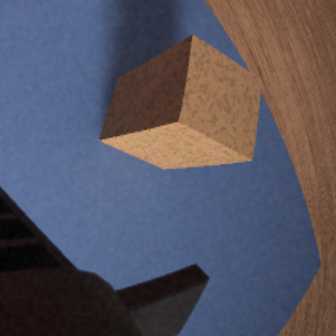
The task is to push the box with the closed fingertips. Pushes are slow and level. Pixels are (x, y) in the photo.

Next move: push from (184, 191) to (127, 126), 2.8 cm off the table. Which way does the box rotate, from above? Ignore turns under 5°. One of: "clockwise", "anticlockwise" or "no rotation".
clockwise
